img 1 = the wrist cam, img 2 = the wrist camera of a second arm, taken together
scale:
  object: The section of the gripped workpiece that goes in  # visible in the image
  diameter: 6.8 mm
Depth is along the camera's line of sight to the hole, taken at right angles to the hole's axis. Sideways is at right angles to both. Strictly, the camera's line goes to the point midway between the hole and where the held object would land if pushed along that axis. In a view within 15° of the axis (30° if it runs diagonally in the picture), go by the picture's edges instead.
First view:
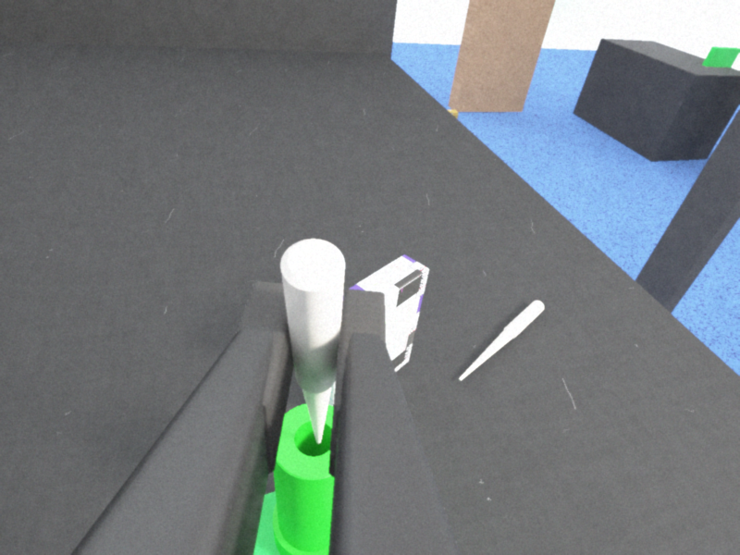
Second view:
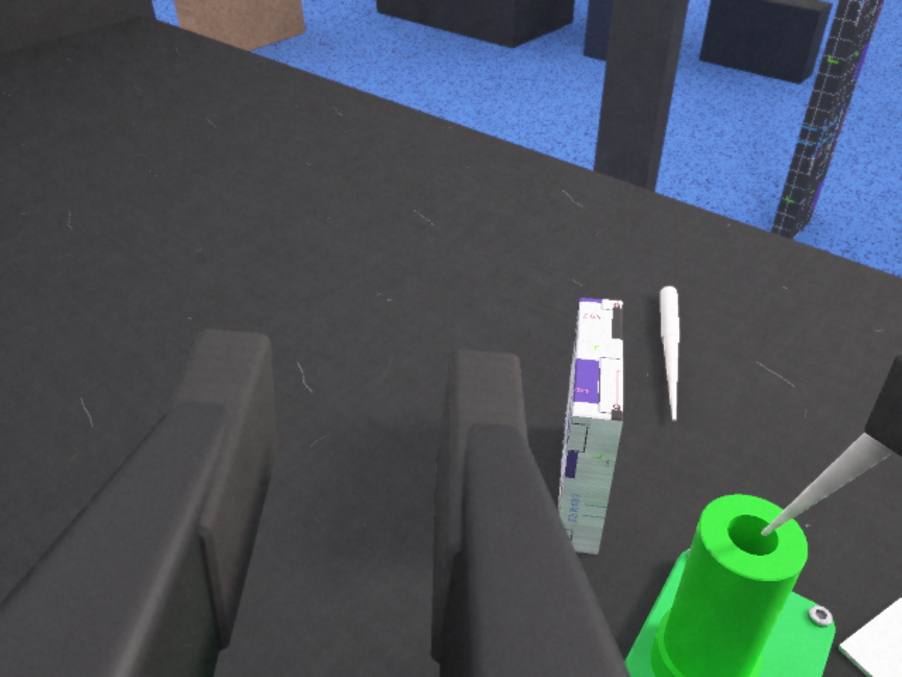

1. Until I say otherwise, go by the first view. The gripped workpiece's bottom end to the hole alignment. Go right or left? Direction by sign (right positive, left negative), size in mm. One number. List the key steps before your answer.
Bottom at x=318, y=441, hole at x=314, y=438
Gap along the axis ≈ 1.5 mm
Pushed straight in, it lands at x=318, y=443
Its miss has a component of 4.0 px right
Scale that way ≈ 3.33 px/mm
Offset = 4.0 / 3.33 = 1.2 mm
Final answer: -1.2
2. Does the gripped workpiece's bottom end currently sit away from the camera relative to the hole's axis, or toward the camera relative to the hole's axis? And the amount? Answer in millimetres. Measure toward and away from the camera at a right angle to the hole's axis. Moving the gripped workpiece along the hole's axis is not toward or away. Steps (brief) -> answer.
The first view: bottom at x=318, y=441, hole at x=314, y=438
The second view: bottom at x=763, y=533, hole at x=752, y=534
Let g be the gap along the axis, d the offset away from the first view's camera, and s the offset to the right in the first view
s ≈ 1.2 mm
In the first view it looks -0.9 mm out along the axis: 0.52 g + 0.86 d - 0.01 s = -0.9
In the second view it looks 2.2 mm across the axis (right is positive): -0.93 d + 0.35 s = 2.2
Solving: g = 1.5 mm, d = -1.9 mm
Final answer: Toward, 1.9 mm
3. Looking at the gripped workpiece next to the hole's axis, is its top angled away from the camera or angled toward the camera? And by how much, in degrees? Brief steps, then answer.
If it were straight, the gripped workpiece would be seen about 31° from end-on
It's seen about 14° from end-on
Its top leans 31 - 14 = 17° toward the camera, so its bottom points away from the camera
Final answer: Toward, 17°
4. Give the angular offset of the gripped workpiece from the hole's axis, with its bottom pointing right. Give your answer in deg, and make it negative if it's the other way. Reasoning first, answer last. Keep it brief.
Bottom at x=318, y=441
50 mm back along its center line: x=316, y=380
If it were straight, that would be at x=322, y=322
The difference has a component of 4.4 px left
At about 4.63 px/mm, that's 4.4 / 4.63 = 1.0 mm
Its top leans asin(1.0 / 50) = 1° that way, so its bottom points right
Final answer: +1
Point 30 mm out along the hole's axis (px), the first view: x=316, y=375
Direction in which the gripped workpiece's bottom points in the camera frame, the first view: [-0.09, 0.54, 0.84]
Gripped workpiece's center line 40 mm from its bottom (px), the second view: x=857, y=459
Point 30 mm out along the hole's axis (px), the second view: x=785, y=452
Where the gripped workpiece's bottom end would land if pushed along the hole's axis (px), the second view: x=762, y=537
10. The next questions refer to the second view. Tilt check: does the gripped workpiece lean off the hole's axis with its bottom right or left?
Left
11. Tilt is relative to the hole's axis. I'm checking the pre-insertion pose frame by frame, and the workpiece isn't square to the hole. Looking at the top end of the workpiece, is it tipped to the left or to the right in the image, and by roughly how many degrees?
To the right, about 16°
